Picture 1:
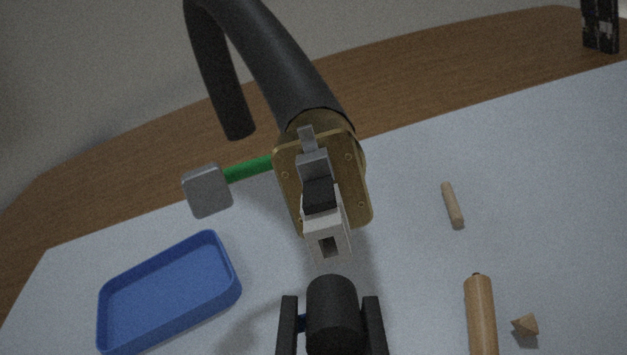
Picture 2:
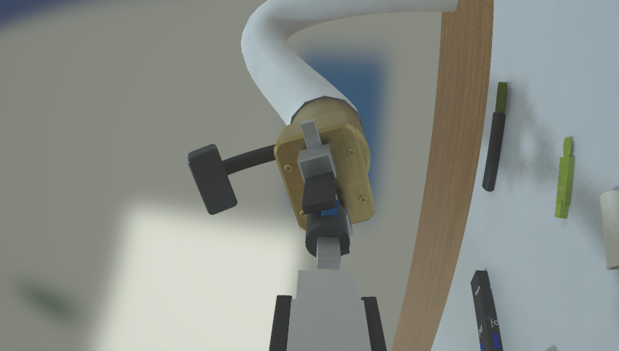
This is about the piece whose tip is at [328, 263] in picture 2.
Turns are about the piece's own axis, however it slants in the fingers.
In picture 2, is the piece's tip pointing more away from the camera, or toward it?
Toward
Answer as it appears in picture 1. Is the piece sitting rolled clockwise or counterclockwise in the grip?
Counterclockwise
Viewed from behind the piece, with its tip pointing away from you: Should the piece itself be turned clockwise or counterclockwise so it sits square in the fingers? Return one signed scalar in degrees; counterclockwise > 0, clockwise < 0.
-21
